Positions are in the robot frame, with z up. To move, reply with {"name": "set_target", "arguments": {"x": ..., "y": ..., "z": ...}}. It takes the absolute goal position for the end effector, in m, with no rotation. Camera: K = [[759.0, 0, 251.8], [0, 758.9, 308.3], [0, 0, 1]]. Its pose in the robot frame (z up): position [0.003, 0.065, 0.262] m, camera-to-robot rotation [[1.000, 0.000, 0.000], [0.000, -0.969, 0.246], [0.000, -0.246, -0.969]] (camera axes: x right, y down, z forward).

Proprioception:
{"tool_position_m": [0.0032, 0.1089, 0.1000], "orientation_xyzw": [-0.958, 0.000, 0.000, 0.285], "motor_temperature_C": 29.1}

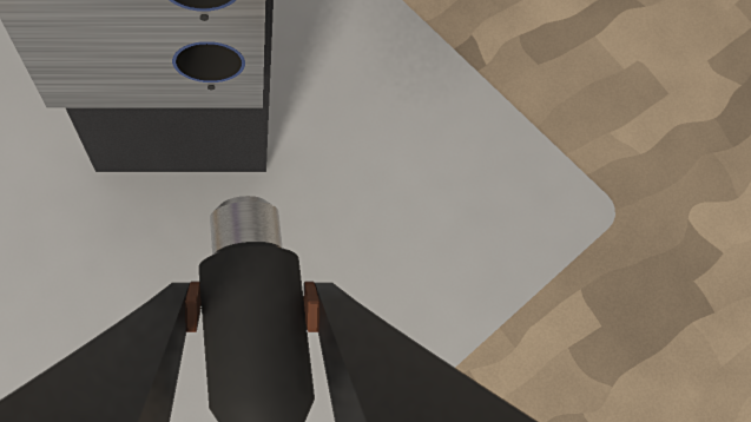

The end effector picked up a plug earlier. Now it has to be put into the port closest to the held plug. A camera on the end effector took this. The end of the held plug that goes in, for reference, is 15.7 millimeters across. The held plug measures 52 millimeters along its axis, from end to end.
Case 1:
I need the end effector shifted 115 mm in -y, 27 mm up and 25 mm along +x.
{"name": "set_target", "arguments": {"x": 0.0282, "y": -0.0061, "z": 0.1270}}
